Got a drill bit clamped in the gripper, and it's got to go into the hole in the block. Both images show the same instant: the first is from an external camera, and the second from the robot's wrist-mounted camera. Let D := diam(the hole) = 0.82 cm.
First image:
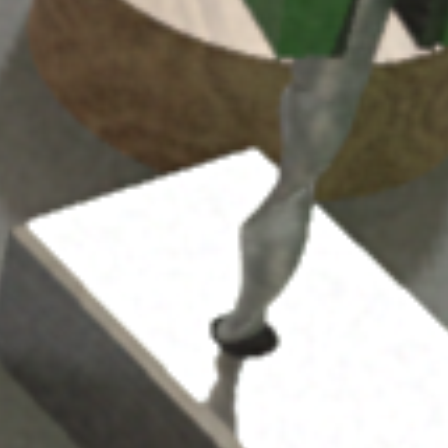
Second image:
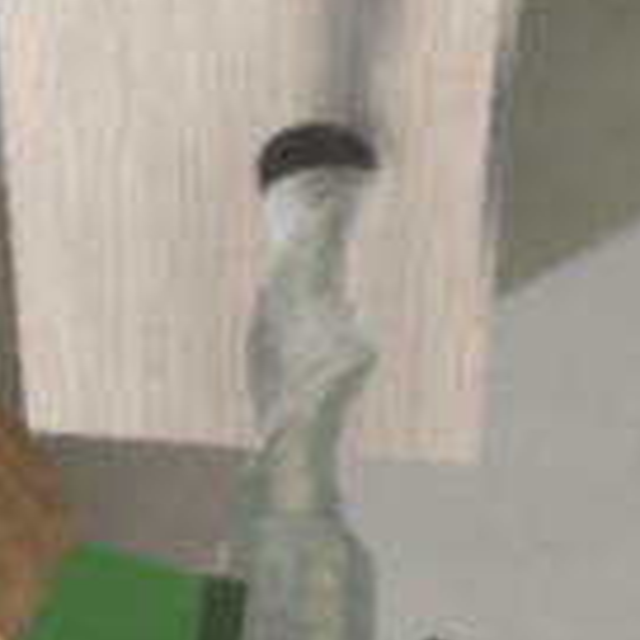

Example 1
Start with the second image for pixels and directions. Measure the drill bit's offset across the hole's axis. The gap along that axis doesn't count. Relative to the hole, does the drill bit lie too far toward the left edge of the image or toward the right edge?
It lies too far toward the right edge.
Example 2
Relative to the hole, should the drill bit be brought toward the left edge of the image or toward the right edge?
It should be brought toward the left edge.
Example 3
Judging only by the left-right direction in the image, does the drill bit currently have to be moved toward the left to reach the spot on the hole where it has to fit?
Yes
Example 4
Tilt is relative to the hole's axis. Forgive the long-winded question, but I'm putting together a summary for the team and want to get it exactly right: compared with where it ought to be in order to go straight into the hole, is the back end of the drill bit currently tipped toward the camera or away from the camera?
Toward
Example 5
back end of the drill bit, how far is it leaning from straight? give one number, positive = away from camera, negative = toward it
-7°
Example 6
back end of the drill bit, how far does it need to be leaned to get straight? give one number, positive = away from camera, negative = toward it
+7°
